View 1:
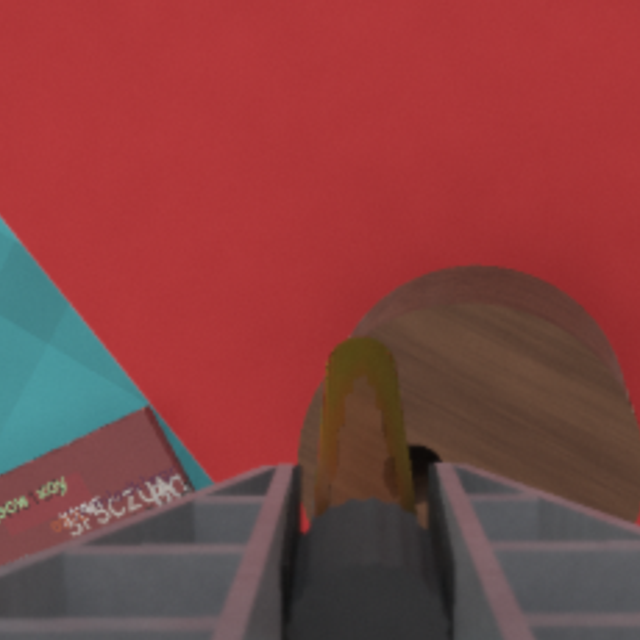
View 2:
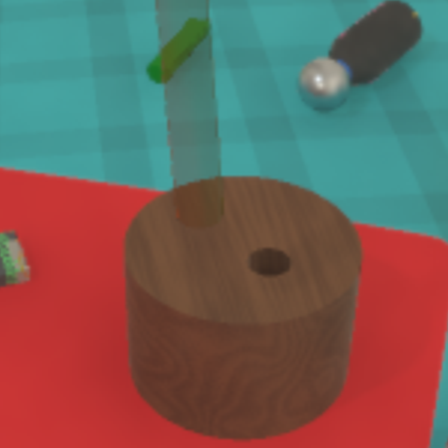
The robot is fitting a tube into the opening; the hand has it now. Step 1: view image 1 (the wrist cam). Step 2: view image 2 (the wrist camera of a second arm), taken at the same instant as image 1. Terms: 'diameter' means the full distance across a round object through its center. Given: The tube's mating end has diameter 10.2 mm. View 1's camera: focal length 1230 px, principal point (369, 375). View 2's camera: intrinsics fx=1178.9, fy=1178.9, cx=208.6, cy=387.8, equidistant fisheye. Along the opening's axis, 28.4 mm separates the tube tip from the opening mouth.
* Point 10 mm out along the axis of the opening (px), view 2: (271, 229)
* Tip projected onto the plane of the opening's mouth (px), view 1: (383, 327)
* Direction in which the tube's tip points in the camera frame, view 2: [0.07, 0.77, 0.63]
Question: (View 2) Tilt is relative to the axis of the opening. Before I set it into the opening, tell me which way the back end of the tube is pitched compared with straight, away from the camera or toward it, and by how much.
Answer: Away from the camera by 6°
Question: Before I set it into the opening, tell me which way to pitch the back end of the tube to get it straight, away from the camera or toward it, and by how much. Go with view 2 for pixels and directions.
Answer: Toward the camera by 6°
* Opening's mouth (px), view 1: (414, 474)
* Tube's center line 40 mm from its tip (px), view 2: (185, 43)
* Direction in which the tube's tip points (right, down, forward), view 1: [-0.01, -0.25, 0.97]
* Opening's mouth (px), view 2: (269, 262)
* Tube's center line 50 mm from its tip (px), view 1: (364, 486)
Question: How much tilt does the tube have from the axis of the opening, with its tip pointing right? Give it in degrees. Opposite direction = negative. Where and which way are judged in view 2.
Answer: 5
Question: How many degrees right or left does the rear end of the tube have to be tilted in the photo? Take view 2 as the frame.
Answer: 5° right.
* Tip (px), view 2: (200, 217)
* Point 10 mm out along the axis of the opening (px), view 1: (409, 494)
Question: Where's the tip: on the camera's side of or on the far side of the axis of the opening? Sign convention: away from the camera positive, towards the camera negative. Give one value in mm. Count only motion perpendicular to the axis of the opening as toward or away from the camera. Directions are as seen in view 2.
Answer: -20.7
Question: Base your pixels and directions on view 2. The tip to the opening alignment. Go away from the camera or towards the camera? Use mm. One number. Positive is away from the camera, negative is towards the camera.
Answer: 20.7
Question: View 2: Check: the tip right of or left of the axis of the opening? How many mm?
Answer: Left, 15.8 mm
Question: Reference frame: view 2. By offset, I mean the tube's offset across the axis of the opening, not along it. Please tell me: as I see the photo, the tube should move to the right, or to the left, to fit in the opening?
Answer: To the right
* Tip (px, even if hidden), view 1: (361, 369)
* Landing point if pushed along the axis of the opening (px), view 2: (199, 316)
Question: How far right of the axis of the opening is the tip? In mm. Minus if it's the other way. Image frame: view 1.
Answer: -13.3
